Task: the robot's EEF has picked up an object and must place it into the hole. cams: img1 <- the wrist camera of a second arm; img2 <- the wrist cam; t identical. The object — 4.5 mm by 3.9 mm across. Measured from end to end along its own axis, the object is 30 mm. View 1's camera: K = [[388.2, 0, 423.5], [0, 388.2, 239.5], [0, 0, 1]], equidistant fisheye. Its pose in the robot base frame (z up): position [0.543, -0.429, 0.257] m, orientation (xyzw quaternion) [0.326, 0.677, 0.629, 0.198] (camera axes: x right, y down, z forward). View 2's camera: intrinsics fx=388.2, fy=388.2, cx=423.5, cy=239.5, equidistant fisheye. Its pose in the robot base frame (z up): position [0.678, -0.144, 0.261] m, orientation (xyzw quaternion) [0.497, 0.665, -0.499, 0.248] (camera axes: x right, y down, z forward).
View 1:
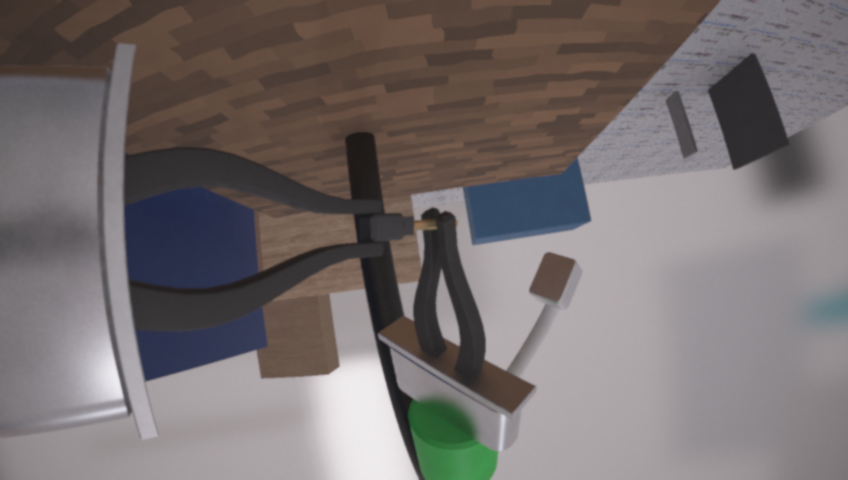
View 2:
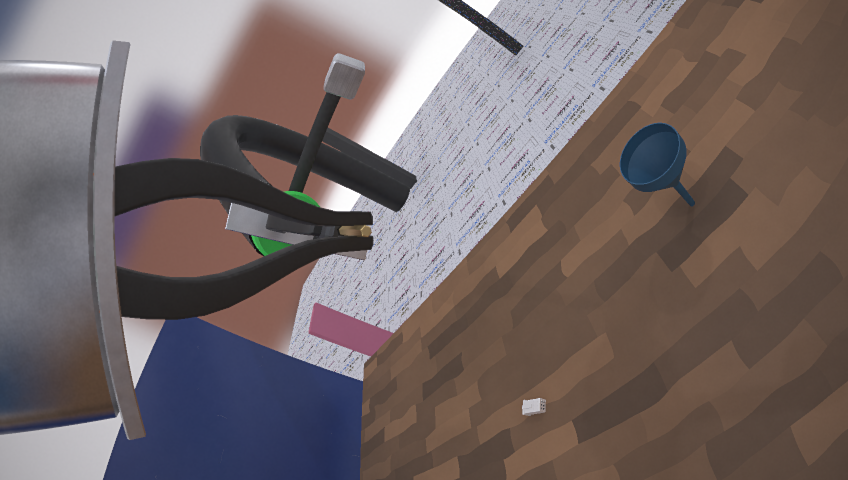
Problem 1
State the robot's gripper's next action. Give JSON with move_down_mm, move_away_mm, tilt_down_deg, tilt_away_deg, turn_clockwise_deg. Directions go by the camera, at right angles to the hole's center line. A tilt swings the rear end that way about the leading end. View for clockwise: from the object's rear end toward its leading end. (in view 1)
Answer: {"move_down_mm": 0.0, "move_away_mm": 0.0, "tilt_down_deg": 0, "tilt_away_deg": 0, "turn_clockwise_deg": 0}
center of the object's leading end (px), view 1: (411, 225)
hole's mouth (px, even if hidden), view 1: (408, 225)
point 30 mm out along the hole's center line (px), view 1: (452, 223)
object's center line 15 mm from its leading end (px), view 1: (434, 224)
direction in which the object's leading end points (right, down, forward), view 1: [-0.68, 0.07, -0.73]
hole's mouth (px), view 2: (342, 230)
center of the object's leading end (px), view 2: (343, 230)
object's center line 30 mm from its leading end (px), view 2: (366, 231)
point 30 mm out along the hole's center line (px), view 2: (364, 231)
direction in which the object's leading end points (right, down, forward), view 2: [-0.47, -0.03, 0.88]
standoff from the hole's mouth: 1.9 mm
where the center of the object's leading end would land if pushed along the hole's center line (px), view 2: (342, 230)
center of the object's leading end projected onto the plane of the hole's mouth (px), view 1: (408, 225)
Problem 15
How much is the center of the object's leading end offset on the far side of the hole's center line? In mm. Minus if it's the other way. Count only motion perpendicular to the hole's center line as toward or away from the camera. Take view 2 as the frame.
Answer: 0.0
